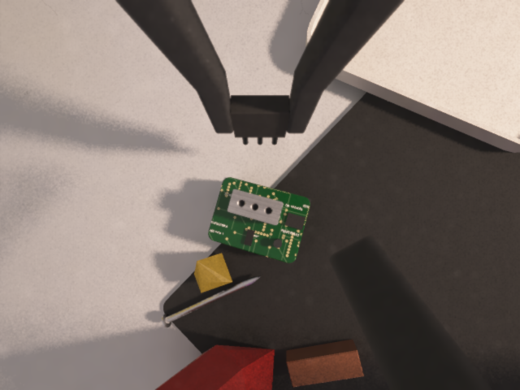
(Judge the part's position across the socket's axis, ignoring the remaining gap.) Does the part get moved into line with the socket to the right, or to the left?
left
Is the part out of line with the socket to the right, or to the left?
right
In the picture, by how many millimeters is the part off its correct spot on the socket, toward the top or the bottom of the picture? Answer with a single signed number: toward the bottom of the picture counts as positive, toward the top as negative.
-36 mm
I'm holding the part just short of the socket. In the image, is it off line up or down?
up
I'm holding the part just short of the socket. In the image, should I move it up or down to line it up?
down
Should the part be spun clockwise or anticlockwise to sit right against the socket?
clockwise
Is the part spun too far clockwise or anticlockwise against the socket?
anticlockwise
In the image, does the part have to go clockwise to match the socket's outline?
Yes.
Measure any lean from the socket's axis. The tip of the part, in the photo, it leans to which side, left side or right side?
left
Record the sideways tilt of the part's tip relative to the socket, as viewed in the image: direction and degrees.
Left, 5.4°
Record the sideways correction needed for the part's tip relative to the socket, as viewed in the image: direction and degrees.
Right, 5.4°
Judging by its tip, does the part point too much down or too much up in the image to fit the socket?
down
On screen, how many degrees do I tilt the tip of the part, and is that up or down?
10.7°, up
